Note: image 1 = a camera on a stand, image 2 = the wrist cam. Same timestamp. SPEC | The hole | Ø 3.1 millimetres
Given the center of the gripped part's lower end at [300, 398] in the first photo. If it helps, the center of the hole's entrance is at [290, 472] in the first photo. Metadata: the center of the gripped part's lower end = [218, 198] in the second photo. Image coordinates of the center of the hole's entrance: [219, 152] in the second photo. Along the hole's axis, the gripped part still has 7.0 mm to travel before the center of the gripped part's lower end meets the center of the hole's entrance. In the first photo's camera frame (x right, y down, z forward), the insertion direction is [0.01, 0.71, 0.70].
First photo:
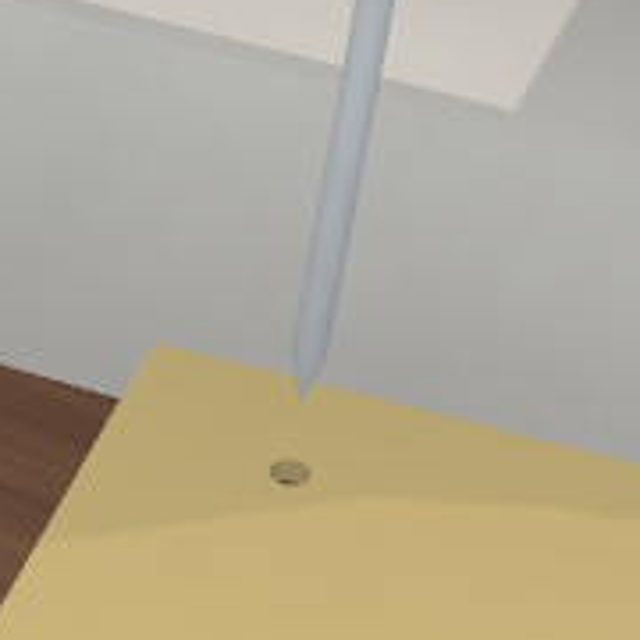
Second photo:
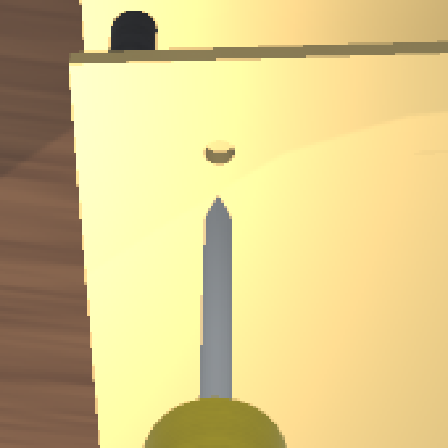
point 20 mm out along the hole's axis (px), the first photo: [321, 254]
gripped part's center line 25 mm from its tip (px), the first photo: [358, 90]
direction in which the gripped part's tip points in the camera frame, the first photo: [-0.05, 0.79, 0.62]
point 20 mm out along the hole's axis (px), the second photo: [216, 290]
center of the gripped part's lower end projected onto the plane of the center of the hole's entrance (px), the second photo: [219, 152]
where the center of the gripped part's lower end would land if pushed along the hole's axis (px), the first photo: [289, 472]

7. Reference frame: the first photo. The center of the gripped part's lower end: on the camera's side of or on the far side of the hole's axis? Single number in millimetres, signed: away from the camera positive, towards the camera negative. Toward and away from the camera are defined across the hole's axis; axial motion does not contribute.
0.0

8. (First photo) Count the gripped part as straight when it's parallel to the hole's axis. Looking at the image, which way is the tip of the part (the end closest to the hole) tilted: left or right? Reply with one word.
left

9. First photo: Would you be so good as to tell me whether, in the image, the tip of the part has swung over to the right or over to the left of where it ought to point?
It has swung 2.1° over to the left.

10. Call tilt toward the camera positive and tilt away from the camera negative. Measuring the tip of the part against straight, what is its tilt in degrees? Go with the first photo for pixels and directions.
+7.2°

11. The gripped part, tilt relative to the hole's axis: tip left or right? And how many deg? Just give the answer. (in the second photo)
left, 0.2 deg
